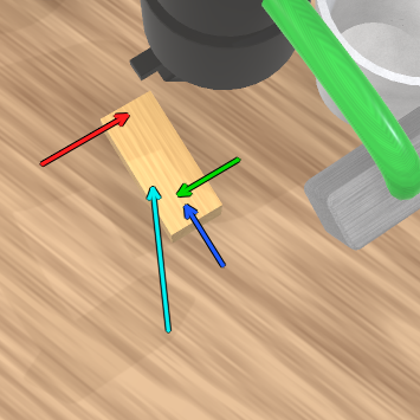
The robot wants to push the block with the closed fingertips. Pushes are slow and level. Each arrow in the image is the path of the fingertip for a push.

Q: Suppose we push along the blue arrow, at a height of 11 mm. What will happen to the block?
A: It slides along with almost no turn.

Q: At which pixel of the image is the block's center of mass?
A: (161, 167)

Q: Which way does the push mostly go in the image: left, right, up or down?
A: up
